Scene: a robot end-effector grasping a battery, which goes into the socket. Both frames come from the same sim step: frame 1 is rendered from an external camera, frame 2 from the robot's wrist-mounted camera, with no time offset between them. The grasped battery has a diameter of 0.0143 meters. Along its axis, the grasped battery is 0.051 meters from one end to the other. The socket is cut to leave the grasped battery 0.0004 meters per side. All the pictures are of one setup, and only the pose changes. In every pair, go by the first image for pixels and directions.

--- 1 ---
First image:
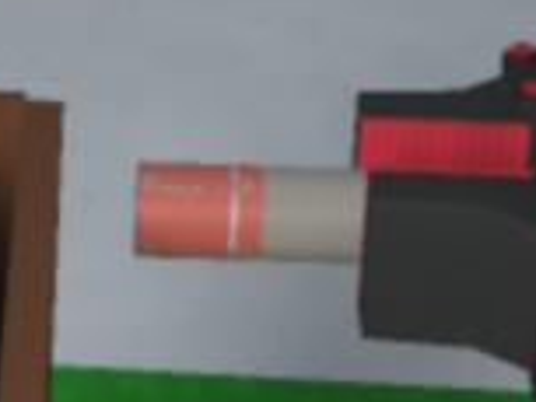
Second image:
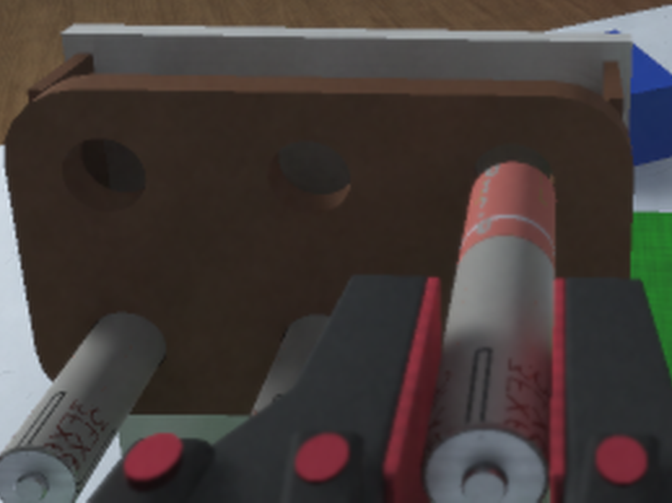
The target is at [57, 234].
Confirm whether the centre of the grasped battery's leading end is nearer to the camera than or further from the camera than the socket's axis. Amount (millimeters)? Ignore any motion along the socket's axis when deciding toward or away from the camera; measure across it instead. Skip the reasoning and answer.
Nearer, 1.2 mm
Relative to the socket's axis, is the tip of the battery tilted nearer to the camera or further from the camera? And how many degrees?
0°
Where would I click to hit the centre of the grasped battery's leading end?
[135, 209]
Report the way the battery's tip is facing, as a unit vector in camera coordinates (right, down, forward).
[-1.00, -0.05, -0.08]

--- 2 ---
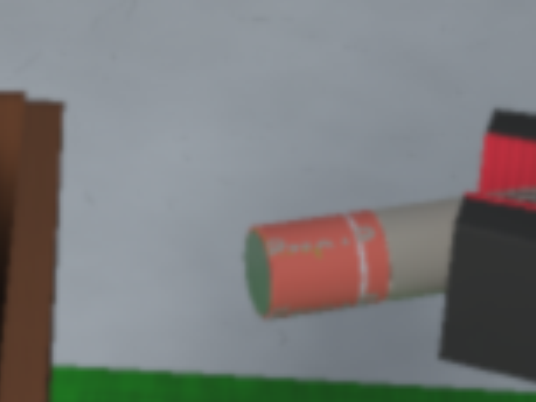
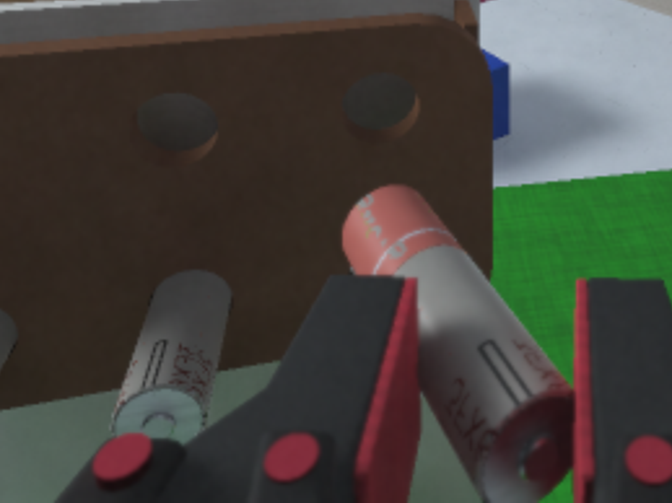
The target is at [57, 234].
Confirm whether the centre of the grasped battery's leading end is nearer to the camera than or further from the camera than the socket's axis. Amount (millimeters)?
Further, 2.1 mm
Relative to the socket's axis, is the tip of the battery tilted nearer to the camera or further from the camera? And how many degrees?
Nearer, 14°
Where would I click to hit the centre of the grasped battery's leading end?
[257, 273]
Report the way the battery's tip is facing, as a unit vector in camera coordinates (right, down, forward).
[-0.94, 0.07, -0.34]

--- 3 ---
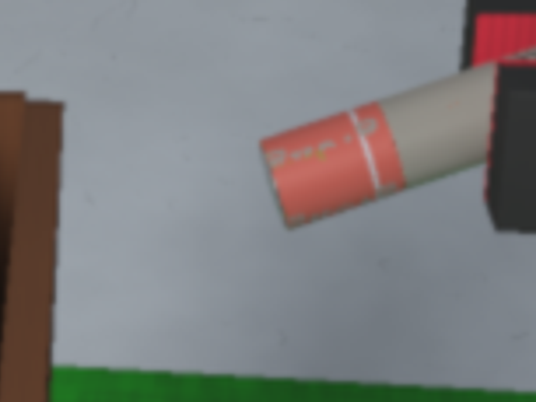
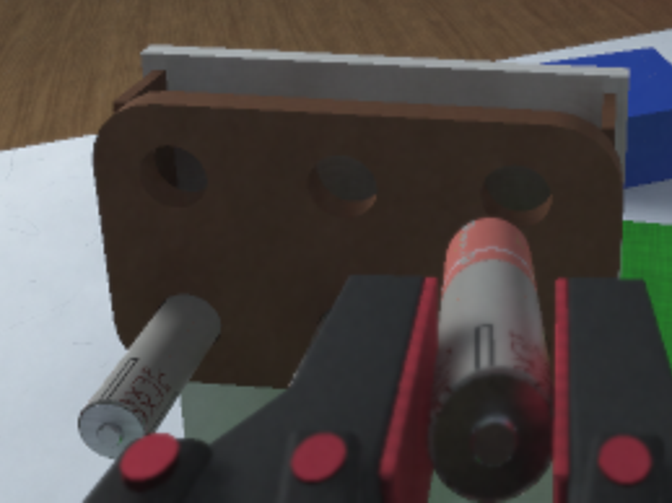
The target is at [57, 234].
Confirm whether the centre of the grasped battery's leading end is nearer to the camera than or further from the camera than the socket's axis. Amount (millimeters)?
Nearer, 4.8 mm
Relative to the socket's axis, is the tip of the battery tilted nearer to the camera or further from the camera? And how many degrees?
Nearer, 1°
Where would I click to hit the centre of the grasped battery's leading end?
[272, 185]
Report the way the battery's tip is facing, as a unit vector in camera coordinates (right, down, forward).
[-0.94, 0.30, -0.15]

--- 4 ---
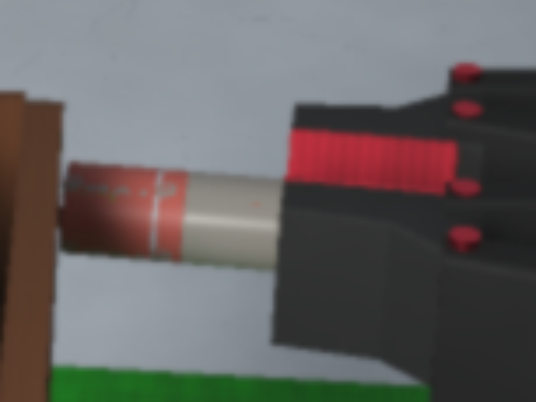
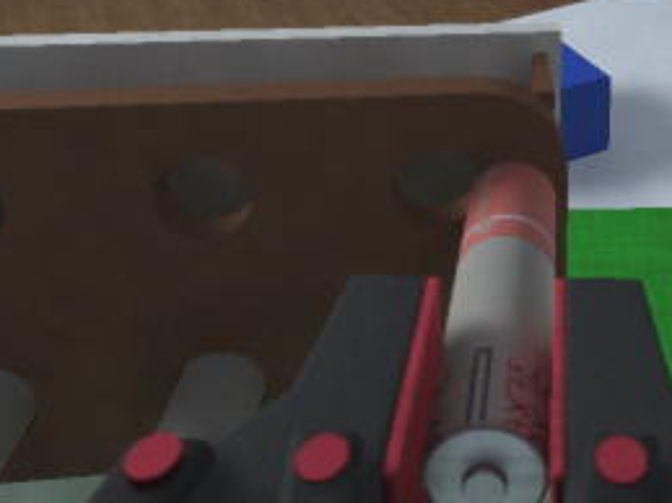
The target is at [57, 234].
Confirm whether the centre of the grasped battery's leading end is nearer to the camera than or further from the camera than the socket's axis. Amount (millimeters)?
Further, 12.6 mm
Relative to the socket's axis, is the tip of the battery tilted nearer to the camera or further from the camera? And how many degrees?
Further, 5°
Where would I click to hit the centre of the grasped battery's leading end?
[64, 207]
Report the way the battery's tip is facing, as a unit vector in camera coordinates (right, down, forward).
[-1.00, -0.08, 0.02]

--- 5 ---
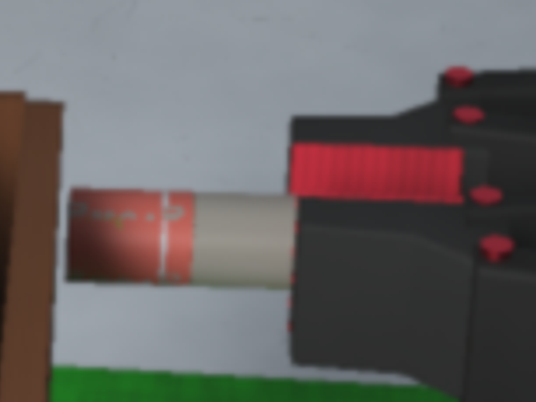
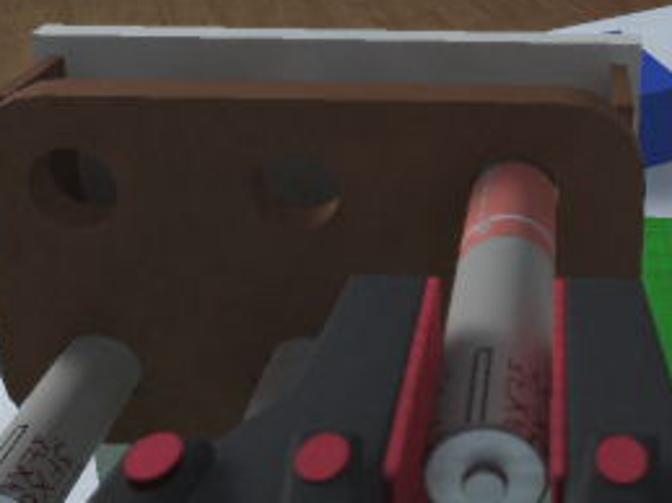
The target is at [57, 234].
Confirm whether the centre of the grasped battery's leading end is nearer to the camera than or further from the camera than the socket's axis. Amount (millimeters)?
0.0 mm
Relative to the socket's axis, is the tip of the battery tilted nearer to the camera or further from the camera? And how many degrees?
0°
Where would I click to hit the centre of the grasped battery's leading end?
[66, 234]
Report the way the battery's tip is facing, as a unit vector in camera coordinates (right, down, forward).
[-1.00, -0.05, -0.08]
